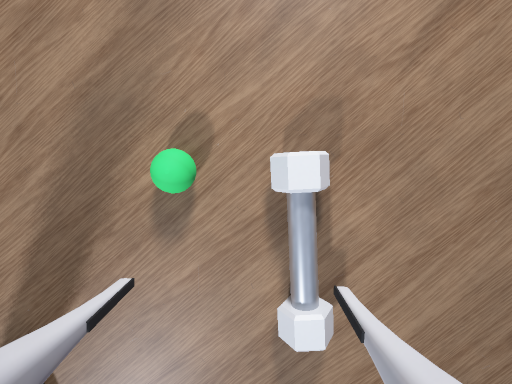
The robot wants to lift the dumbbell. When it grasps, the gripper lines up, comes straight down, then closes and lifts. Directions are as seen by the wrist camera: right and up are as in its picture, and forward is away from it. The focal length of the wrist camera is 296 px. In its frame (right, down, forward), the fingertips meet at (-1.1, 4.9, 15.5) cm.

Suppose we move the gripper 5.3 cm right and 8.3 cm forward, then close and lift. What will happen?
The fingers miss it, and close on air.

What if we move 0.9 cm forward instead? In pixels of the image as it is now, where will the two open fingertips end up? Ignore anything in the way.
(141, 276) and (329, 284)

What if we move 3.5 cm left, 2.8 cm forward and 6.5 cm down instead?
(96, 372) and (264, 378)

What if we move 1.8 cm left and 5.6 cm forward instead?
(141, 257) and (287, 263)

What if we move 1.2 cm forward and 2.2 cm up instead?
(143, 235) and (327, 242)
